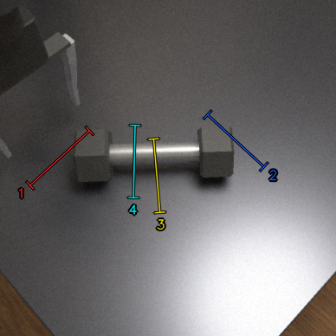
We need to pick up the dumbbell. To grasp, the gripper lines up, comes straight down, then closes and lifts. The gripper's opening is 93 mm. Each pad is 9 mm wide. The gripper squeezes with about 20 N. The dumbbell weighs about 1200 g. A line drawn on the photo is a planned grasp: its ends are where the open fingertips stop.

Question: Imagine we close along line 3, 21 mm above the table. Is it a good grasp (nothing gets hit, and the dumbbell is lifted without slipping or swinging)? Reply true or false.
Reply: true
